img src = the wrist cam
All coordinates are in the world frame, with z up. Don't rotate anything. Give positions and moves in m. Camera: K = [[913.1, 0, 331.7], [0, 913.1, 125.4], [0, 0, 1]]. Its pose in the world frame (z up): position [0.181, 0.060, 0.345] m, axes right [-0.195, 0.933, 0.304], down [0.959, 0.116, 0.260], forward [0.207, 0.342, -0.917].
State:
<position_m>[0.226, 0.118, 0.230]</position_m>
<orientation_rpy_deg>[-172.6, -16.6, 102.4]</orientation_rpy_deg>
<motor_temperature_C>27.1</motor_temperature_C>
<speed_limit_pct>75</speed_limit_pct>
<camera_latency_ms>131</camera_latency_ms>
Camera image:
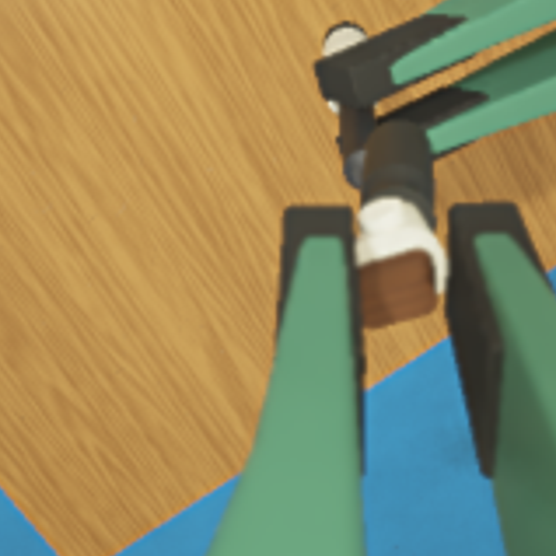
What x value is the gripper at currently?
0.226 m
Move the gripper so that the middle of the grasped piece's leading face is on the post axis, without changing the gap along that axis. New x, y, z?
[0.232, 0.113, 0.228]
